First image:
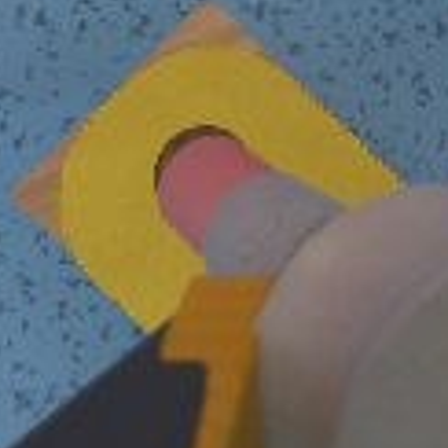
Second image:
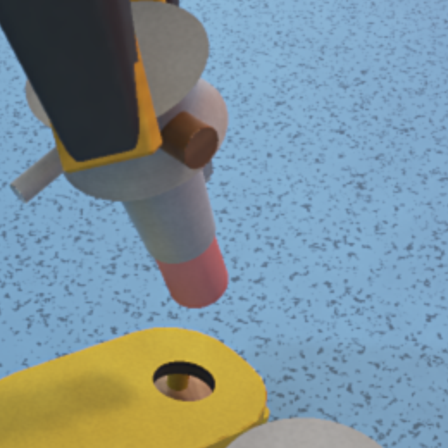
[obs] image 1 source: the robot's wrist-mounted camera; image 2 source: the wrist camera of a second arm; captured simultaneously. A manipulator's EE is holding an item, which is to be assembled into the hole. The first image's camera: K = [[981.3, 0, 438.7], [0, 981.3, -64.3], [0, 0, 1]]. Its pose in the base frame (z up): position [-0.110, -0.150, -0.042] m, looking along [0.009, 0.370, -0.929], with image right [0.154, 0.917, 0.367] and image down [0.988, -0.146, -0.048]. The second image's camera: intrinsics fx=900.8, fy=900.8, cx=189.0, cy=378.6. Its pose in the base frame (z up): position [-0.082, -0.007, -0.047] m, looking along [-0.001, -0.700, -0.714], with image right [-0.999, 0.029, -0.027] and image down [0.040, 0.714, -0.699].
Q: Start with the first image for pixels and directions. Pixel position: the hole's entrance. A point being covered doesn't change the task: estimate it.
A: (203, 173)

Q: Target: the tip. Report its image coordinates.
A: (205, 183)

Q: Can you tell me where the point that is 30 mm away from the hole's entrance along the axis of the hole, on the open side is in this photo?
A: (205, 187)

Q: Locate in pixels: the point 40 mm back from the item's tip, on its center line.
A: (400, 352)

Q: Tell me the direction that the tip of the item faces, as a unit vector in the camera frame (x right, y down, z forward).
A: [-0.58, -0.13, 0.80]

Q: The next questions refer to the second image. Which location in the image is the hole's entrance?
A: (184, 380)

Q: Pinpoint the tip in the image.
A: (199, 284)

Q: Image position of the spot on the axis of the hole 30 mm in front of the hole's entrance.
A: (204, 254)

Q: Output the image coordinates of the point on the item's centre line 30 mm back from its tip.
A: (157, 174)

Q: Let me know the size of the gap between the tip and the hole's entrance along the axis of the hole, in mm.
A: 23 mm

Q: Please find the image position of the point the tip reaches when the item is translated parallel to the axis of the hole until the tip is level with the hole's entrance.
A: (184, 380)

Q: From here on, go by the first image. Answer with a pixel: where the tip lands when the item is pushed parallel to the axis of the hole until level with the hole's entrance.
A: (204, 173)

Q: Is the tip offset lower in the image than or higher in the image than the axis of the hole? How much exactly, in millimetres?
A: 0 mm

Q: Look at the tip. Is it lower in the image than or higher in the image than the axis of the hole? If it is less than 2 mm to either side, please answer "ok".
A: ok

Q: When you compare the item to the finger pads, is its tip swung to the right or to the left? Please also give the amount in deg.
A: Left, 36 deg

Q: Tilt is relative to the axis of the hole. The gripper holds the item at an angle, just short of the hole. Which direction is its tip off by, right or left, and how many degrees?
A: Left, 23 degrees

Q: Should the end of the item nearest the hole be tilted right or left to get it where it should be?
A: right

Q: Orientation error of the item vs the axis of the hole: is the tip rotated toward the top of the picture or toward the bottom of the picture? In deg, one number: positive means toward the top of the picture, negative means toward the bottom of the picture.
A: 17

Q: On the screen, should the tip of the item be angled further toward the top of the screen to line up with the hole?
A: No
